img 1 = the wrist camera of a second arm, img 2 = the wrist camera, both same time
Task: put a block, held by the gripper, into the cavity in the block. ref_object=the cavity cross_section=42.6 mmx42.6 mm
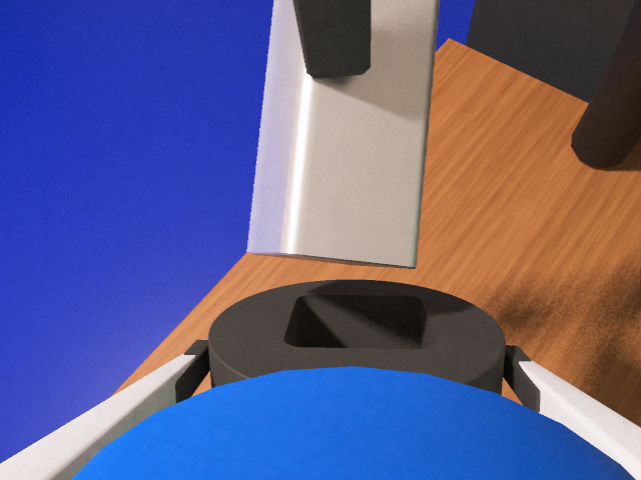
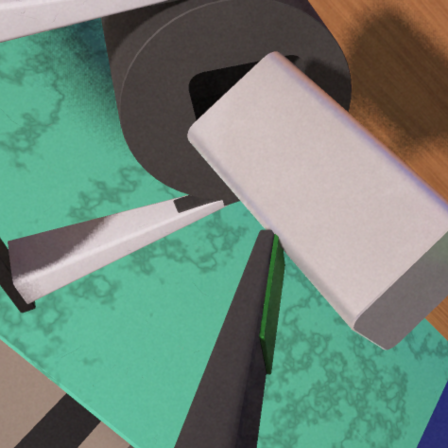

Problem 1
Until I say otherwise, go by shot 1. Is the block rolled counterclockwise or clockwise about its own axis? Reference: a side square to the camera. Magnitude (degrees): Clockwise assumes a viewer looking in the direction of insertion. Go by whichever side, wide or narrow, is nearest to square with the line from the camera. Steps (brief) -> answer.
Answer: Across its tip, its midline runs from (262, 254) to (384, 267)
Square to the camera, that would run from (260, 254) to (393, 267)
So it's rolled about 24° counterclockwise
Answer: 24 degrees counterclockwise
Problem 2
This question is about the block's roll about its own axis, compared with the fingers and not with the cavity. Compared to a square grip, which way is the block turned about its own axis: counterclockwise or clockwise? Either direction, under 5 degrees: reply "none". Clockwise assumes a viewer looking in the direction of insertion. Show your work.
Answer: Across its tip, its midline runs from (262, 254) to (384, 267)
Square in the fingers, that would run from (260, 254) to (393, 267)
So it's rolled about 22° counterclockwise
Answer: counterclockwise
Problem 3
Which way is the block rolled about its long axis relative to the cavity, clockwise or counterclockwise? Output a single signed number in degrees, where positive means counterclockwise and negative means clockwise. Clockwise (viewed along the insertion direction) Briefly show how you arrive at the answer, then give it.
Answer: Across its tip, its midline runs from (262, 254) to (384, 267)
Matched to the cavity, that would run from (261, 254) to (393, 267)
So it's rolled about 26° counterclockwise
Answer: 26
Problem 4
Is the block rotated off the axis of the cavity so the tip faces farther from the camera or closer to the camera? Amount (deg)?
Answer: 17 degrees closer
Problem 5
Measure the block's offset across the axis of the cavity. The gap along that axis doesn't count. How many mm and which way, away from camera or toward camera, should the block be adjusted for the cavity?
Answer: 2.0 mm away from the camera.
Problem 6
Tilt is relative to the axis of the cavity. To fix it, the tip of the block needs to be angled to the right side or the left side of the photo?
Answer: It needs to be angled to the right side.
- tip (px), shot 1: (326, 261)
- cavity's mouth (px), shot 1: (359, 318)
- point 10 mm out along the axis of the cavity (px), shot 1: (359, 287)
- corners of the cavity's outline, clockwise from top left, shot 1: (297, 294), (420, 295), (439, 349), (281, 346)
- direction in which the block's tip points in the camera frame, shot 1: [-0.10, 0.99, -0.06]
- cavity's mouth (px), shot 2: (254, 113)
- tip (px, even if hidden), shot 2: (258, 122)
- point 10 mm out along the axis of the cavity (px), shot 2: (260, 129)
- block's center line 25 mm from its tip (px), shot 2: (300, 165)
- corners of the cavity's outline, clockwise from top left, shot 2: (184, 75), (304, 52), (310, 145), (208, 169)
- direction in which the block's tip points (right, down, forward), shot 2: [-0.62, -0.64, 0.45]
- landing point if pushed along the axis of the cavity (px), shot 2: (244, 93)
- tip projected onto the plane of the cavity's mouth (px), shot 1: (327, 320)
